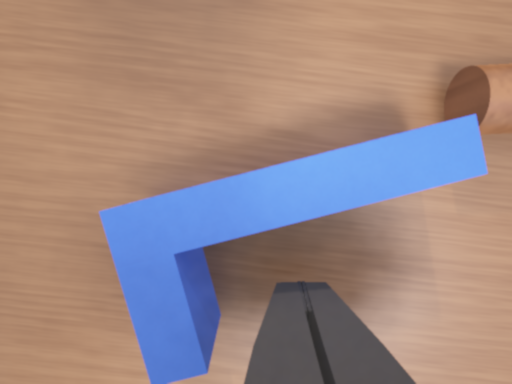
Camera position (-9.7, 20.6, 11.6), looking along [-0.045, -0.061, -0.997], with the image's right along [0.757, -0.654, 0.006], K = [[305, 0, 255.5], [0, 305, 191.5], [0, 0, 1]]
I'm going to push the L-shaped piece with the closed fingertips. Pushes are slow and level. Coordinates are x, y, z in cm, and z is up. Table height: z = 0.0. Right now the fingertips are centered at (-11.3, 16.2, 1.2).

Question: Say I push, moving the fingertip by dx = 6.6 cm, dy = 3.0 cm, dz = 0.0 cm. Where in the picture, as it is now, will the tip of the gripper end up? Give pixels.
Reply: (392, 100)

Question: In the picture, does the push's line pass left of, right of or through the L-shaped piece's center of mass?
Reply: Right of it

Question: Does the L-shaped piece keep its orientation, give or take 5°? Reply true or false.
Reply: false
